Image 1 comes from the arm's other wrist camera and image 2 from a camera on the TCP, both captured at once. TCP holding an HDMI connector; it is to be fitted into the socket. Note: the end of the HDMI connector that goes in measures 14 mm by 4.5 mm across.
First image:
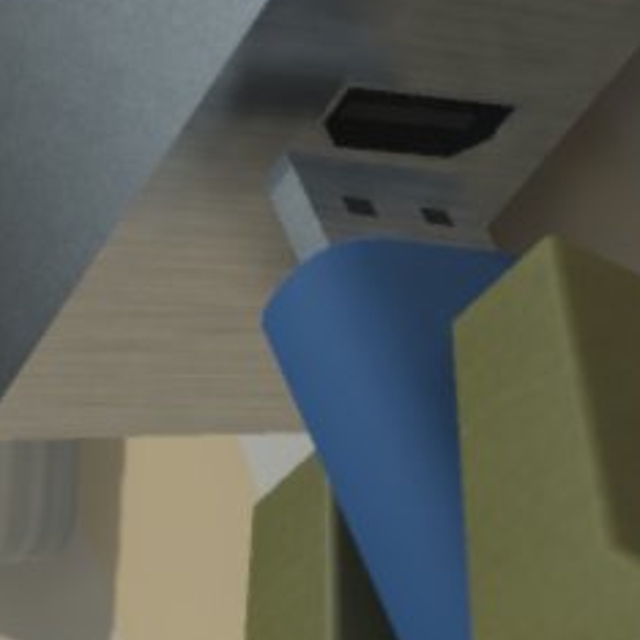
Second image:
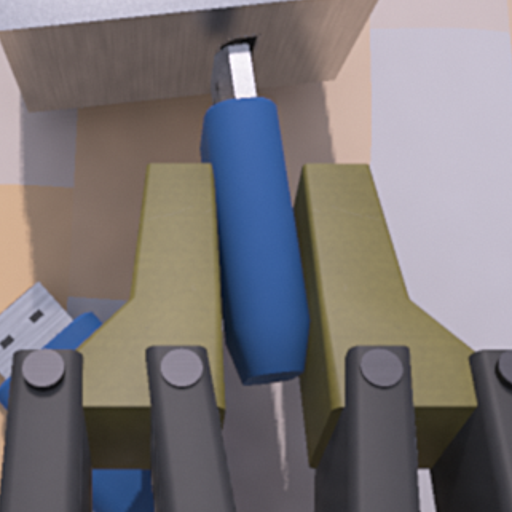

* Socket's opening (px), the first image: [413, 124]
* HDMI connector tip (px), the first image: [354, 185]
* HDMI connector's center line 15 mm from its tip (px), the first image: [444, 373]
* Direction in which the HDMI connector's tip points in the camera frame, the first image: [-0.34, -0.83, 0.44]
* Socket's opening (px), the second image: [234, 58]
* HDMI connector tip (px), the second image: [227, 67]
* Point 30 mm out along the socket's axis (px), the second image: [261, 252]
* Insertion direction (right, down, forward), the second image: [-0.11, -0.98, 0.17]
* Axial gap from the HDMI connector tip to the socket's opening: 0.0037 m
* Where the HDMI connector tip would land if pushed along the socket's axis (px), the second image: [224, 43]
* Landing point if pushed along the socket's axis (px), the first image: [330, 141]
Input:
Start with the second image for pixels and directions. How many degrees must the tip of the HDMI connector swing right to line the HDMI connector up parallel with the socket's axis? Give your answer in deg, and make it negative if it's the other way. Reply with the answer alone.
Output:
0.4
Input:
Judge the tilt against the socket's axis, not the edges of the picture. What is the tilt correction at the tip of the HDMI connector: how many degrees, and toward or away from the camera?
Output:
3.6° toward the camera
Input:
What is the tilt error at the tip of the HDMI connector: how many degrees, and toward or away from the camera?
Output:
3.6° away from the camera
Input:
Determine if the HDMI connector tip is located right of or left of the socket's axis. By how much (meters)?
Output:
Left, 0.0013 m
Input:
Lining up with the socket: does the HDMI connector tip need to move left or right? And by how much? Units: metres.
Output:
Right, 0.0013 m
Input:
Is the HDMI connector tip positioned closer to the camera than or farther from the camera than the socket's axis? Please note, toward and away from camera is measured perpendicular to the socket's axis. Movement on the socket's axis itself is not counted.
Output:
Closer
